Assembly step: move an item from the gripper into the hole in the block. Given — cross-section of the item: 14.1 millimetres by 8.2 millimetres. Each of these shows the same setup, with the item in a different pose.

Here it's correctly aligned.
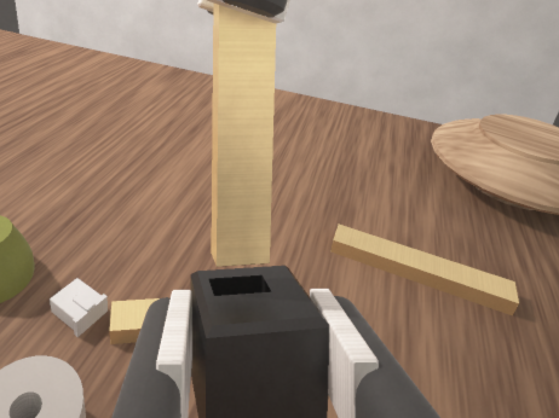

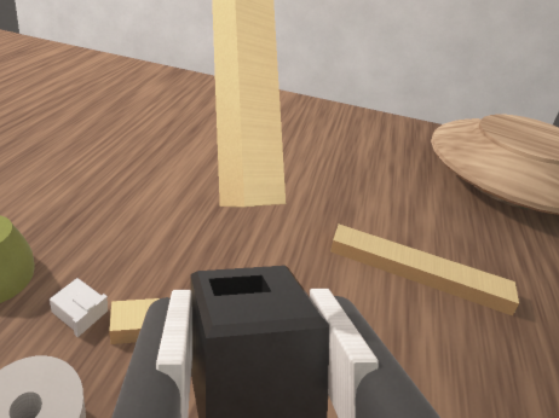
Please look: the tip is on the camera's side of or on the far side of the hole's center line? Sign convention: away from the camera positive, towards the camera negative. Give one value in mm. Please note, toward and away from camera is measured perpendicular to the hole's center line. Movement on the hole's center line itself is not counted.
-10.7
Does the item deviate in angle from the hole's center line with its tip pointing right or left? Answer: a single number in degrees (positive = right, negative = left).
4

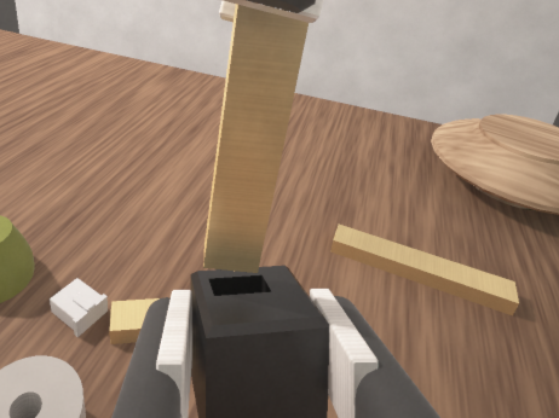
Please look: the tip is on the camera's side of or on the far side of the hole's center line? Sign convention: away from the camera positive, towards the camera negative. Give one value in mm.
-0.7
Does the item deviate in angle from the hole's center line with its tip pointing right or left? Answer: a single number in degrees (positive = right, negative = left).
-7

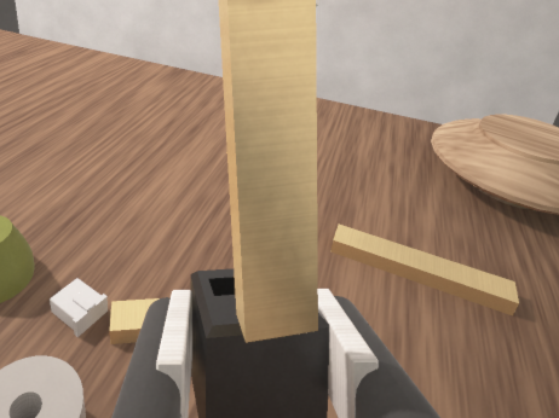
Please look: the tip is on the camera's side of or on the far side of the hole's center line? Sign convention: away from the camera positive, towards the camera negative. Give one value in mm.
-30.8
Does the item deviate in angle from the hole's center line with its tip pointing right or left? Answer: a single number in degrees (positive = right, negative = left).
3

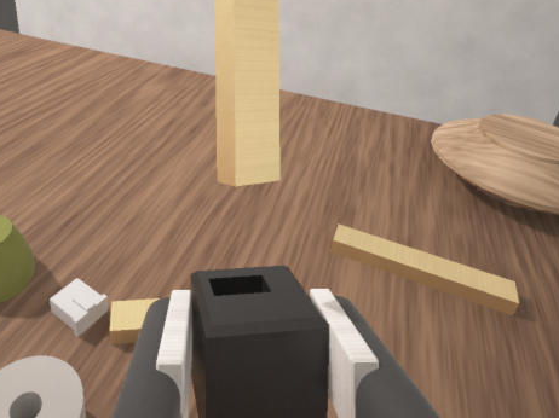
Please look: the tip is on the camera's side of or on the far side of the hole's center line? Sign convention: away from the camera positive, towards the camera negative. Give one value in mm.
-1.2
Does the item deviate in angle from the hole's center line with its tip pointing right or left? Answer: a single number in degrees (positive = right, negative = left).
2
